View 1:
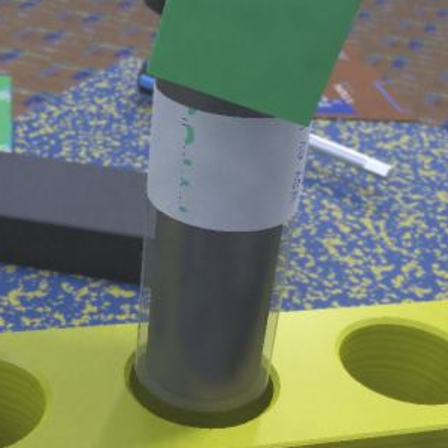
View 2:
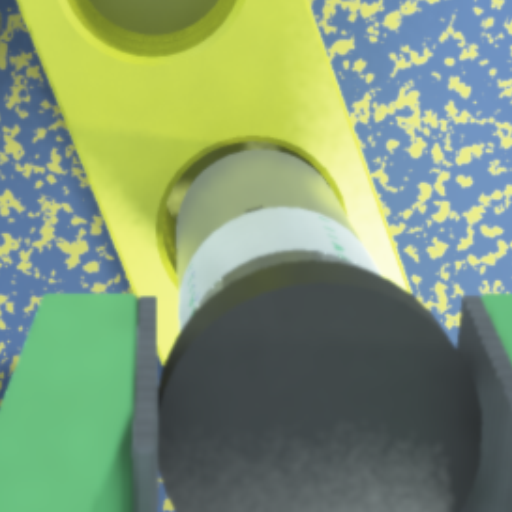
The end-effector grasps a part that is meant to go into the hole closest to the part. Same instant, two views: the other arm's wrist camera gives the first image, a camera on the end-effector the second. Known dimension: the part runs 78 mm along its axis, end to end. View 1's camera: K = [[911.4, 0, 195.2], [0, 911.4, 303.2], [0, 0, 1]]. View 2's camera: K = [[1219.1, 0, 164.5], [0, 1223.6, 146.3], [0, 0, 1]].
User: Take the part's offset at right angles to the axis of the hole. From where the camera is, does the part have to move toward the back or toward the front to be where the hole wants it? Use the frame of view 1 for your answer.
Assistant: front
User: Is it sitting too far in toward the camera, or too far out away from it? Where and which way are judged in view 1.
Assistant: Too far out away from it
